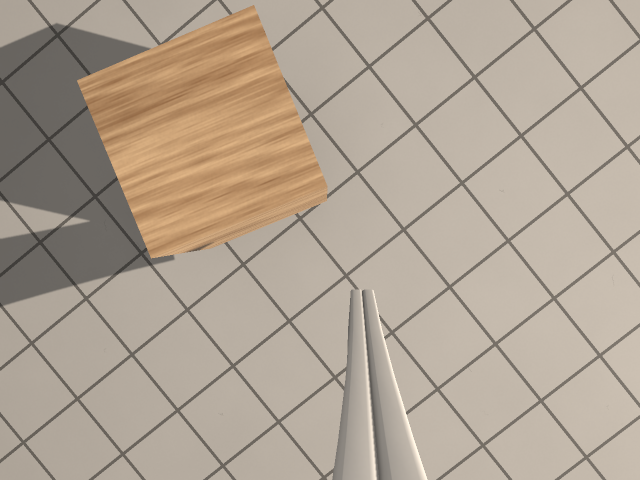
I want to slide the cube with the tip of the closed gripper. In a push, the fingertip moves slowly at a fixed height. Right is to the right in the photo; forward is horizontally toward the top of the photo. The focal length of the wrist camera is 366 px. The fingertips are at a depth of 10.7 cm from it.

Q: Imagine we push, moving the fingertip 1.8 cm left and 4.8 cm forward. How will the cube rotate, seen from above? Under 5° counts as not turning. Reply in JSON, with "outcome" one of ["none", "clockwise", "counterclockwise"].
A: {"outcome": "counterclockwise"}

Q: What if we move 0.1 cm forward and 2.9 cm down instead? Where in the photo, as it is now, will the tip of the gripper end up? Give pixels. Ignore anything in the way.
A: (352, 287)

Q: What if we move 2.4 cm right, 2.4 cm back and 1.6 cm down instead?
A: (425, 368)

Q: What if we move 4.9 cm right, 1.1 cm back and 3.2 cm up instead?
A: (615, 393)

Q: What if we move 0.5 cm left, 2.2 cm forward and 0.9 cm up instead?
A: (344, 231)

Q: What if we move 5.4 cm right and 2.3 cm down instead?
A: (508, 293)

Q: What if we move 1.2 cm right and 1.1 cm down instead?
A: (395, 299)

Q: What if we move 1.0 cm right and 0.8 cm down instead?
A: (389, 301)

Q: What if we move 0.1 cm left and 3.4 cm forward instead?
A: (358, 189)
